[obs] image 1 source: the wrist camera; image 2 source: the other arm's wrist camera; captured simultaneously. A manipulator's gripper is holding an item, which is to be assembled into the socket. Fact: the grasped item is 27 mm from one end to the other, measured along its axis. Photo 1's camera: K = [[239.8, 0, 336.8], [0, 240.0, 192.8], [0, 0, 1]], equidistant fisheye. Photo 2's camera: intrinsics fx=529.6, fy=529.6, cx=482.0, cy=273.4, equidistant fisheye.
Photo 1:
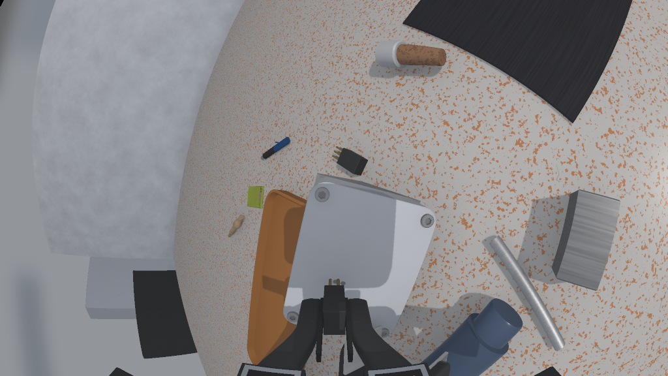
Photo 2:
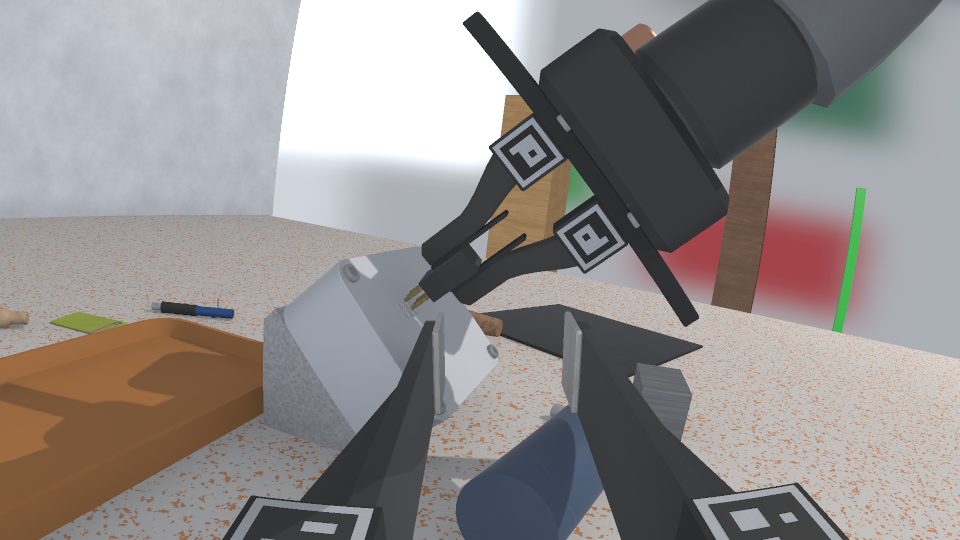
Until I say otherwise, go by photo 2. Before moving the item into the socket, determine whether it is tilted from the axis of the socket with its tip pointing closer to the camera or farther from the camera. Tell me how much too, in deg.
0.6 degrees farther

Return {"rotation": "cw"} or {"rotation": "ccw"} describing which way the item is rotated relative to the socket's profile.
{"rotation": "ccw"}

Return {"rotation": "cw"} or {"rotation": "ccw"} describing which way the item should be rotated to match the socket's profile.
{"rotation": "cw"}

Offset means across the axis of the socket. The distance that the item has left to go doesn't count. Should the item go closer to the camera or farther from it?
Closer

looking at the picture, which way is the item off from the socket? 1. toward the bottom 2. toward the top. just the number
2

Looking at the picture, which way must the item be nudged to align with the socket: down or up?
Down

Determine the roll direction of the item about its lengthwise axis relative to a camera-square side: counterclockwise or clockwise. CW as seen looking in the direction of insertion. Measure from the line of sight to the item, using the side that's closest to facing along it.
Counterclockwise
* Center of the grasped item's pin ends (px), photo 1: [334, 286]
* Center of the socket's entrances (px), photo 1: [337, 289]
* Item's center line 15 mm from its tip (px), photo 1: [334, 305]
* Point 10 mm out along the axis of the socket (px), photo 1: [337, 300]
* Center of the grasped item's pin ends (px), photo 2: [411, 300]
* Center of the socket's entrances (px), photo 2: [408, 308]
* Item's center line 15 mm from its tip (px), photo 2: [444, 276]
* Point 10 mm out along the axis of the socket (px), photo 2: [430, 292]
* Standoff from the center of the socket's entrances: 1.6 mm
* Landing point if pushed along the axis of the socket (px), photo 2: [407, 303]
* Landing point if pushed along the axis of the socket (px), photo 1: [334, 284]

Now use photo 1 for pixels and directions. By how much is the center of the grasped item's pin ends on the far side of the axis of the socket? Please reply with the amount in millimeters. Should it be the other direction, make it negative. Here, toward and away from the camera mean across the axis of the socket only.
-2.4

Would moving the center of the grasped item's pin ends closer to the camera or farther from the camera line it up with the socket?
Farther
